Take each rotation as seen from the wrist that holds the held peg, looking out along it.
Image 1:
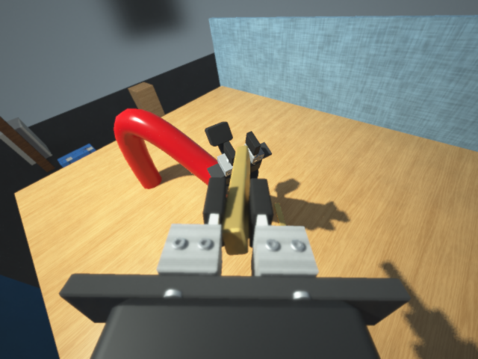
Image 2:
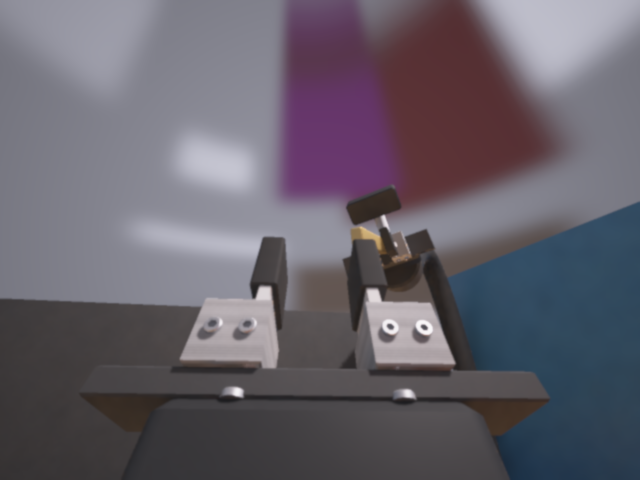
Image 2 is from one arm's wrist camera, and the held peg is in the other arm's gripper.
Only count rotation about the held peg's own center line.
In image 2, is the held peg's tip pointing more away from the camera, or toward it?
Toward
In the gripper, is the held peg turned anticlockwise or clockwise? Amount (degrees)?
Anticlockwise, 12°
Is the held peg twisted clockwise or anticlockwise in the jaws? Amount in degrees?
Anticlockwise, 12°
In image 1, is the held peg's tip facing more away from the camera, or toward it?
Away
